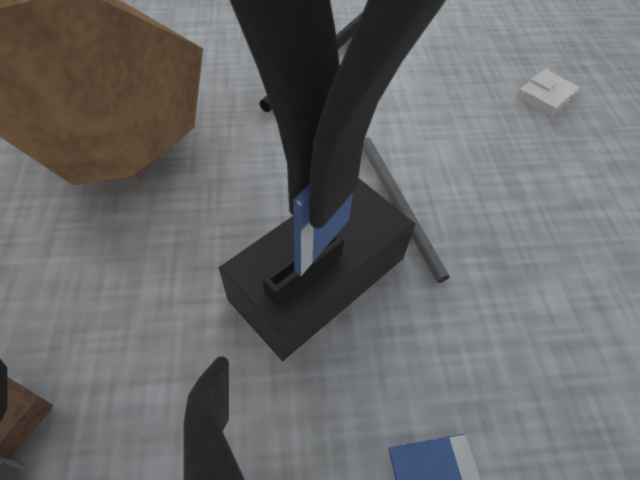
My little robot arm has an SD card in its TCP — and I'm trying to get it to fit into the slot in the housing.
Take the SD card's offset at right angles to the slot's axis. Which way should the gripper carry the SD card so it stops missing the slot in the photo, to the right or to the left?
It should carry it to the left.
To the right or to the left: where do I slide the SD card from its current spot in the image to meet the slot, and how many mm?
To the left, 5.2 mm
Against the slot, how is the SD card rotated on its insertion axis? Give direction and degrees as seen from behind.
Anticlockwise 12°
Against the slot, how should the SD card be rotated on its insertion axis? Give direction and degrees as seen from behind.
Clockwise 12°
